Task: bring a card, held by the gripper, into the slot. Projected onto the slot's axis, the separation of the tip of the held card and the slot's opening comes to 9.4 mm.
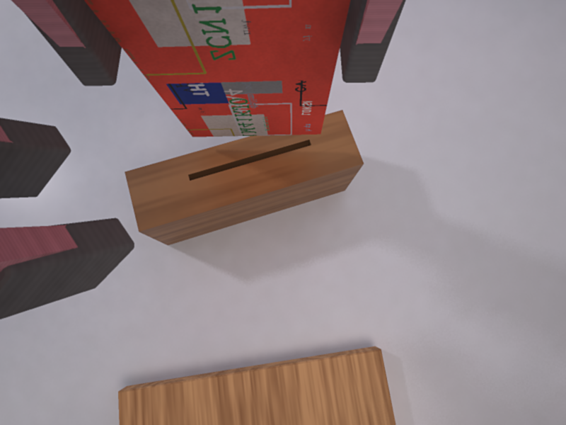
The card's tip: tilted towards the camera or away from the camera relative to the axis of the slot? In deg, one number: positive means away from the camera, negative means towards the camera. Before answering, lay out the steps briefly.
If it were straight, the card would be seen about 26° from end-on
It's seen about 21° from end-on
Its tail end leans 26 - 21 = 5° towards the camera, so its tip points away from the camera
So: +5
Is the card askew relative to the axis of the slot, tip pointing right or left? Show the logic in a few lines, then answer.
Tip at (256, 134)
50 mm back along its center line: (238, 70)
If it were straight, that would be at (248, 57)
The difference has a component of 11.8 px left
At about 3.55 px/mm, that's 11.8 / 3.55 = 3.3 mm
Its tail end leans asin(3.3 / 50) = 4° that way, so its tip points right
So: right
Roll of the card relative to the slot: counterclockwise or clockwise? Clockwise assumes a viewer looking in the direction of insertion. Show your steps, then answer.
Across its tip, its midline runs from (196, 136) to (317, 133)
Matched to the slot, that would run from (198, 153) to (314, 116)
So it's rolled about 17° clockwise
So: clockwise
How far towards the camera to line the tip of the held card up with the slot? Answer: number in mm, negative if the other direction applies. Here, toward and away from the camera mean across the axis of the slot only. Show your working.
Tip at (256, 134), slot at (250, 159)
Gap along the axis ≈ 9.4 mm
Pushed straight in, it lands at (257, 144)
Its miss has a component of 14.7 px away from the camera
Scale that way ≈ 2.1 px/mm
Offset = 14.7 / 2.1 = 7.0 mm
So: +7.0
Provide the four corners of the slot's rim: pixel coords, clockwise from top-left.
(188, 174), (309, 139), (311, 145), (189, 180)
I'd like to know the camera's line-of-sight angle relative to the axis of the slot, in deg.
22°
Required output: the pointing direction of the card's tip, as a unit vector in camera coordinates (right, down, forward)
[0.03, 0.15, 0.99]
